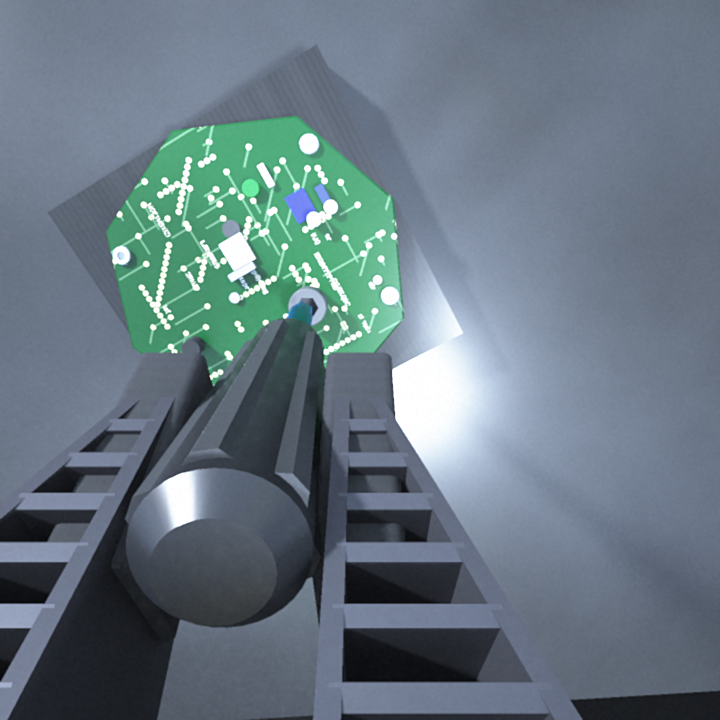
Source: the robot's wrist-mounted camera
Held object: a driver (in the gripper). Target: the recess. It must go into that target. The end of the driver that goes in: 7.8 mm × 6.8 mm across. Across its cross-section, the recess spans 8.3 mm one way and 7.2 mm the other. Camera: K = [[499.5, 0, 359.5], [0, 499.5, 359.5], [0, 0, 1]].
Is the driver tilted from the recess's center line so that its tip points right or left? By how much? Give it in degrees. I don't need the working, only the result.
Left, 3.1°
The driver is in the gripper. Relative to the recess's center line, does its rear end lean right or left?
Right
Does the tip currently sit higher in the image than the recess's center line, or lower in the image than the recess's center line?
Higher
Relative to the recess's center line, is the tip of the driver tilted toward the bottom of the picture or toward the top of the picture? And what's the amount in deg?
Up, 0.9°
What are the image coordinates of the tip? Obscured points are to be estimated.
(302,312)
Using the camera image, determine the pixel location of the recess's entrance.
(307,307)
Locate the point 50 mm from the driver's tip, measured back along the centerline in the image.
(290,347)
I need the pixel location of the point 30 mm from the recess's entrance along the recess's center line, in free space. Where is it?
(297,321)
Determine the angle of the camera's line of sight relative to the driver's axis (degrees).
10.4°
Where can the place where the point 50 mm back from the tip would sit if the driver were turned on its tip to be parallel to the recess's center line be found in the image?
(278,344)
